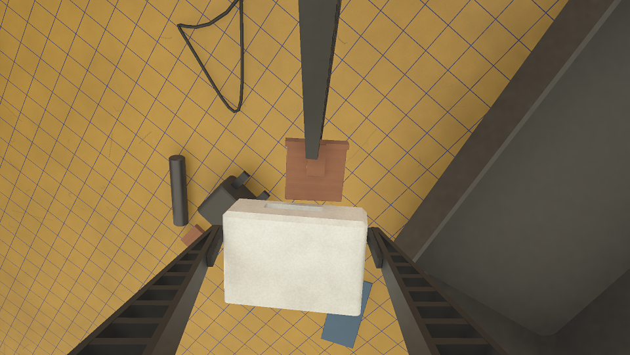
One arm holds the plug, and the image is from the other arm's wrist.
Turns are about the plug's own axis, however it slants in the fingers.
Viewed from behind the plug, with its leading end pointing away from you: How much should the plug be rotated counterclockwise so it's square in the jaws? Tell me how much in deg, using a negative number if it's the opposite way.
-8

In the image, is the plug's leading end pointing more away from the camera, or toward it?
away

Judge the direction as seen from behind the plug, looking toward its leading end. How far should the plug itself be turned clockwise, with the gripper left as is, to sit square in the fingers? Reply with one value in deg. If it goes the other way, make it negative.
+8

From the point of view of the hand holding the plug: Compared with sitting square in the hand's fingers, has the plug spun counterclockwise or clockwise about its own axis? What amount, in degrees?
8° counterclockwise
